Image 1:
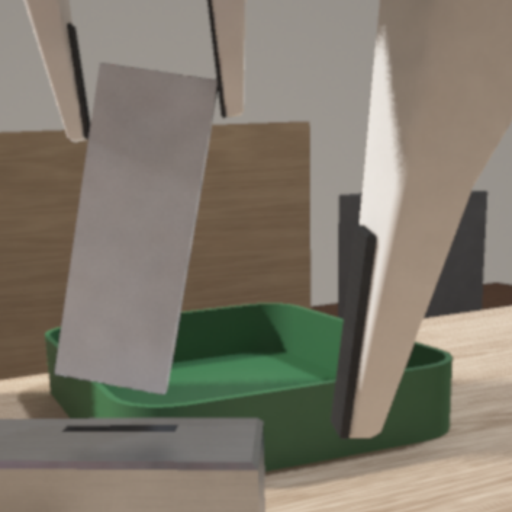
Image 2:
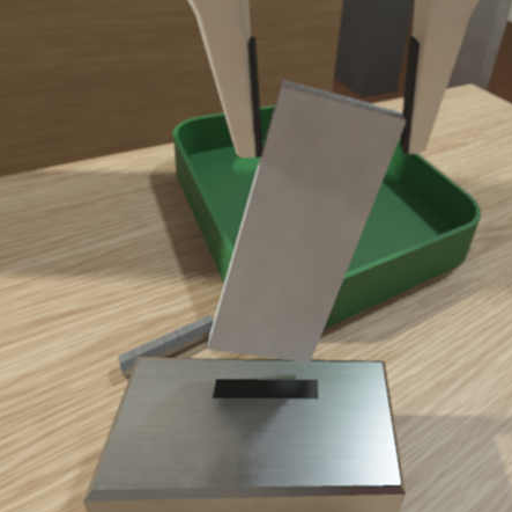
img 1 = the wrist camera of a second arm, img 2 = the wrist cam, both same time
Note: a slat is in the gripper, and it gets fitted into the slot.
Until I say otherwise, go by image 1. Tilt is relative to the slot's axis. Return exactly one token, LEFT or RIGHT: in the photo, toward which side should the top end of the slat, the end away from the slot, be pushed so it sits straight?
LEFT

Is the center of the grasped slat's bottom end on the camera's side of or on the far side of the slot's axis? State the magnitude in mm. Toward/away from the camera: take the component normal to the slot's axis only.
Far side, 5.8 mm

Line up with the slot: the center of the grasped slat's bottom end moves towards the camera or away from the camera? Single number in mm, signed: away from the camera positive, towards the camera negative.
-5.8

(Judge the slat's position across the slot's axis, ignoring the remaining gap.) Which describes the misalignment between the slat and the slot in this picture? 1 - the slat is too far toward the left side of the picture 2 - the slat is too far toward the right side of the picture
1

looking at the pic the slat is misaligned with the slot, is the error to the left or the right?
to the left

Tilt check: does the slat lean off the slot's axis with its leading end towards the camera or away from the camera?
Towards

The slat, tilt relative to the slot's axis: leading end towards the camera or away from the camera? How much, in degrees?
Towards, 4°
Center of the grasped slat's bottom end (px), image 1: [111, 382]
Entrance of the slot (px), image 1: [120, 428]
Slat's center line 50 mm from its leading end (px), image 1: [138, 209]
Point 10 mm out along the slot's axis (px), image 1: [117, 395]
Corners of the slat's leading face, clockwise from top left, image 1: [54, 374], [59, 371], [166, 391], [164, 394]
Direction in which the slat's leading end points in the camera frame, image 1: [-0.17, 0.97, 0.17]
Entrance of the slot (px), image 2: [266, 388]
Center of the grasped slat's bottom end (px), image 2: [260, 349]
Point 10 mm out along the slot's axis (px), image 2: [268, 369]
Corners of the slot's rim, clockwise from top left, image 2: [215, 378], [318, 379], [318, 398], [212, 398]
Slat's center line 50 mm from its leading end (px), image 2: [304, 220]
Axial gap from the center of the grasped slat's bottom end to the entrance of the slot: 12.2 mm
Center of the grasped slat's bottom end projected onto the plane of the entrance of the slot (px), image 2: [259, 372]
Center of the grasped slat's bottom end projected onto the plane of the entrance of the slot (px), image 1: [113, 422]
